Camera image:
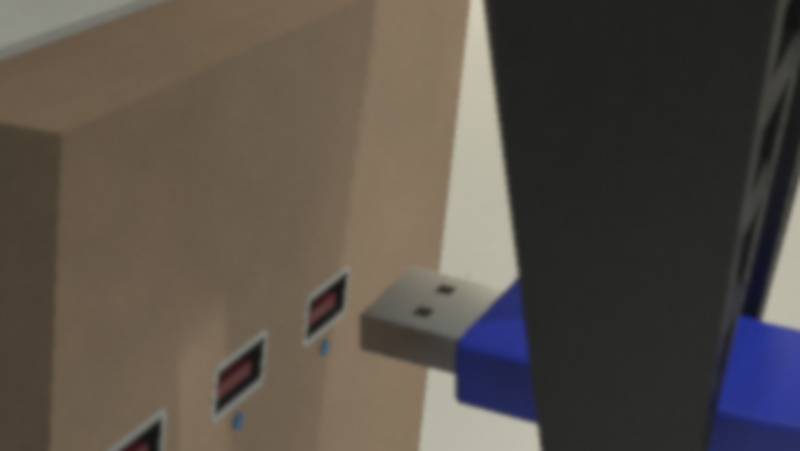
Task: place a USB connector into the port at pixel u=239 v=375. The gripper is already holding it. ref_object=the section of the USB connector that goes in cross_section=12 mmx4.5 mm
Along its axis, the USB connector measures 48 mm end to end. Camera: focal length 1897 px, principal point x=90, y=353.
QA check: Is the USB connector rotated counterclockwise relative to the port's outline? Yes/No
Yes

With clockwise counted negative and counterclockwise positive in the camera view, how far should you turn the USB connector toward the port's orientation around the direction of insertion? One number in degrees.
-11°

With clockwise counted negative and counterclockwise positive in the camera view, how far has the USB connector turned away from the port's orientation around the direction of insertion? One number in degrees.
+11°

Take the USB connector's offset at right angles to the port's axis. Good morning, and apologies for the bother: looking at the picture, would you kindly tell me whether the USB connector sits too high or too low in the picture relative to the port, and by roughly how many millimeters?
Too high, by 10.3 mm

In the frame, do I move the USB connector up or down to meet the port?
down

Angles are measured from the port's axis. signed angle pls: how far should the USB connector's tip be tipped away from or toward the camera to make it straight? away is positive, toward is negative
-6°

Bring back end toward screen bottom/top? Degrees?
Toward screen top, 2°

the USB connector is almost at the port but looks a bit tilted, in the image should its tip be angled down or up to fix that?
its tip should be angled down.

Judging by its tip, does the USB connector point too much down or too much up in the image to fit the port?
up

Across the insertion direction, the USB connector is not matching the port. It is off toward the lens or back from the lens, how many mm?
Back from the lens, 9.1 mm.

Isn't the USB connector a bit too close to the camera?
No

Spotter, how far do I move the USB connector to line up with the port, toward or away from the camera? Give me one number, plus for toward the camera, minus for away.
+9.1 mm
